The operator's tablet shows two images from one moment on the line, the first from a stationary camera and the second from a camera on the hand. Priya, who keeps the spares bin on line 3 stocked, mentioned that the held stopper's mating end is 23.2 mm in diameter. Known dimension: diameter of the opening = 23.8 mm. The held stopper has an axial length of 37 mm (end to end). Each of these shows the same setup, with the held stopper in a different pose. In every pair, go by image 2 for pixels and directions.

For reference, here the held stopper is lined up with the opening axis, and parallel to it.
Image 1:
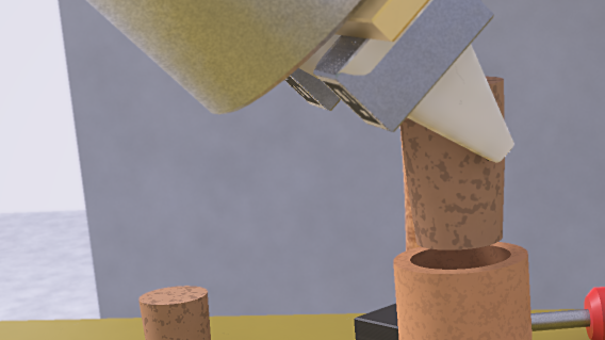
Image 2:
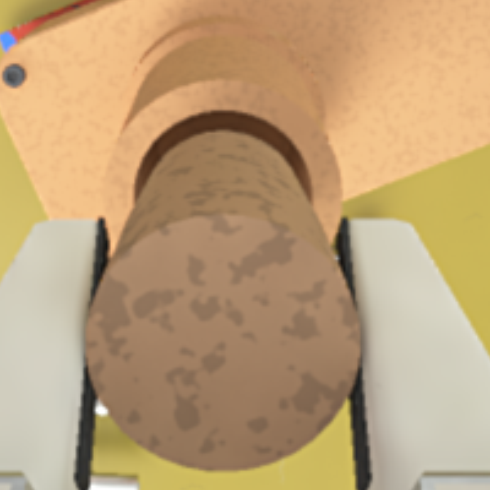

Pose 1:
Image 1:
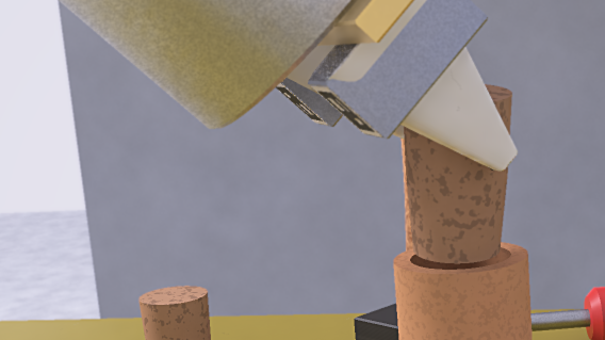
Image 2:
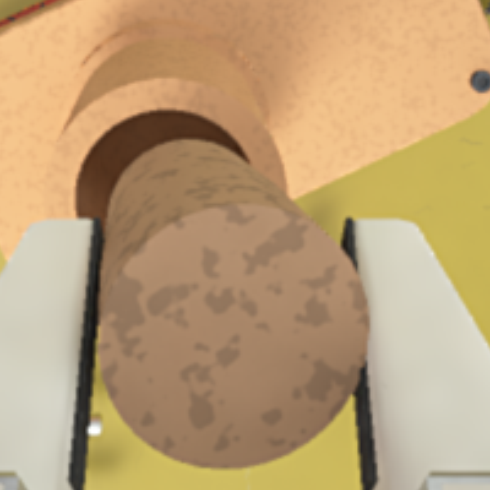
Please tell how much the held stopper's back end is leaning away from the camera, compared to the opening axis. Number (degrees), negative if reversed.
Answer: -2
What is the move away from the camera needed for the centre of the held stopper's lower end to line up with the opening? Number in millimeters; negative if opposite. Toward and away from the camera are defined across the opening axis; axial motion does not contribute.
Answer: -2
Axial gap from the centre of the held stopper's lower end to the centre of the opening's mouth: 3 mm

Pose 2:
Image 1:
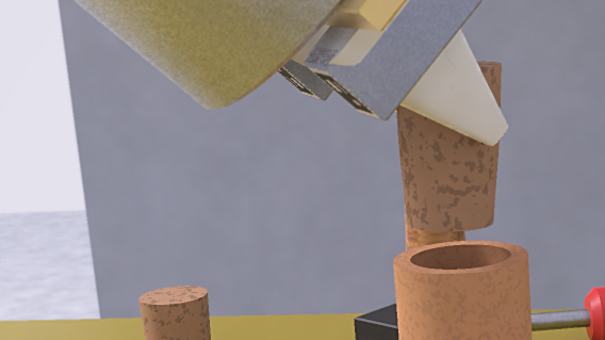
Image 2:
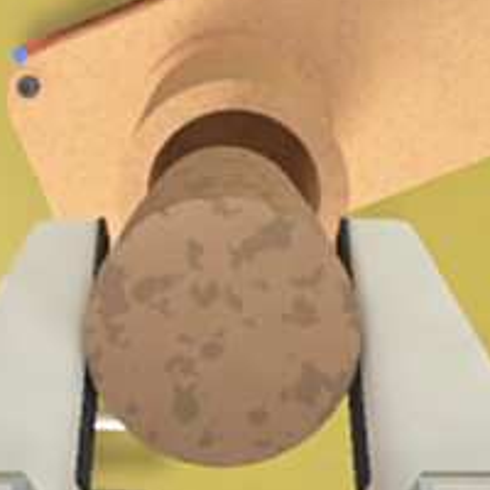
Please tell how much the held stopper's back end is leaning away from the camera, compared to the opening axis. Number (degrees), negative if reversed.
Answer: -3
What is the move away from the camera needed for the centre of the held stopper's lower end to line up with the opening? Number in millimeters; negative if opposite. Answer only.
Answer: -2
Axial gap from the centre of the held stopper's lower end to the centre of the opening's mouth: 8 mm

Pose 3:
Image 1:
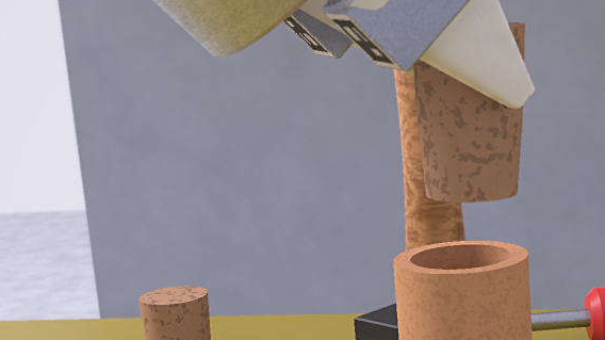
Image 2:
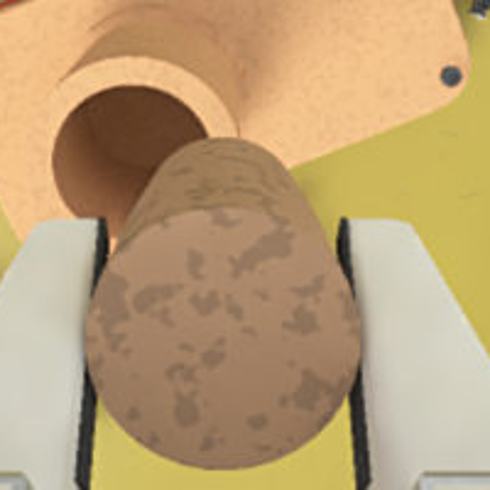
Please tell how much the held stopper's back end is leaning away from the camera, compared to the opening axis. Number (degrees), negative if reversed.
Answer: -2
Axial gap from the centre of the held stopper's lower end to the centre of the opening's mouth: 17 mm

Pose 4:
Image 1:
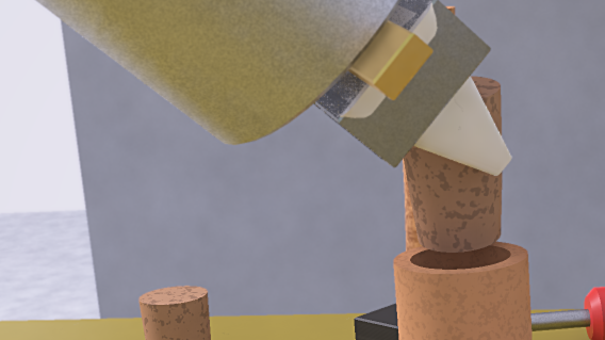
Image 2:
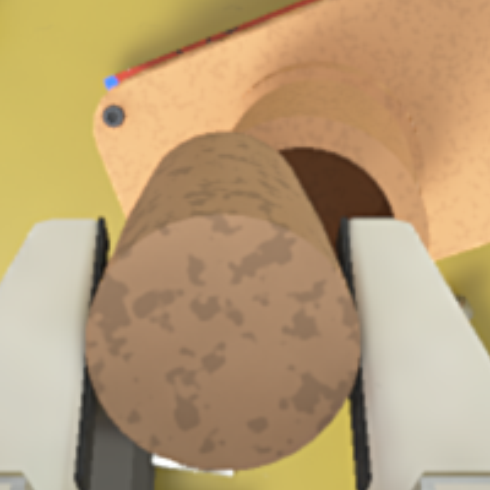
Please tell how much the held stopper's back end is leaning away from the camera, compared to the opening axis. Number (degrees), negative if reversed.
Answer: 1
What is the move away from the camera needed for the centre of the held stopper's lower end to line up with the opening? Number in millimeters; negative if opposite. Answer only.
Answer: 1
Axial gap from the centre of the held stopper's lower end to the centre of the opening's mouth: 2 mm
